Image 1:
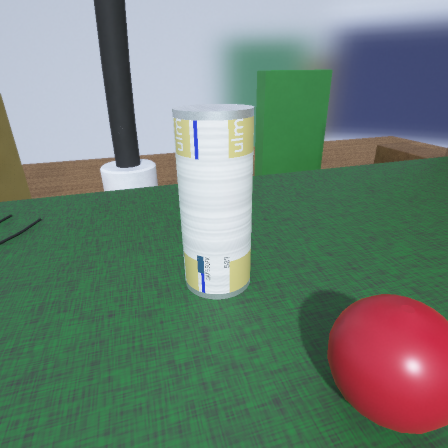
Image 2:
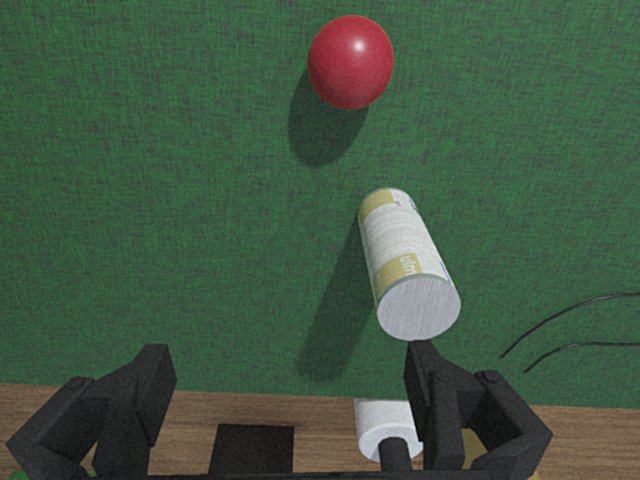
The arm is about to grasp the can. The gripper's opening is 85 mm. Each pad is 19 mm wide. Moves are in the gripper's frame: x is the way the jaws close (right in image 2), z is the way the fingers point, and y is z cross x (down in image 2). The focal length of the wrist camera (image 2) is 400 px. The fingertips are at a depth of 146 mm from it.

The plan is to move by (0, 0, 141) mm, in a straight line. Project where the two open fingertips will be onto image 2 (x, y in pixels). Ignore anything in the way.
(236, 196) and (363, 194)

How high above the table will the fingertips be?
85 mm

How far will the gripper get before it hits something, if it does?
All the way
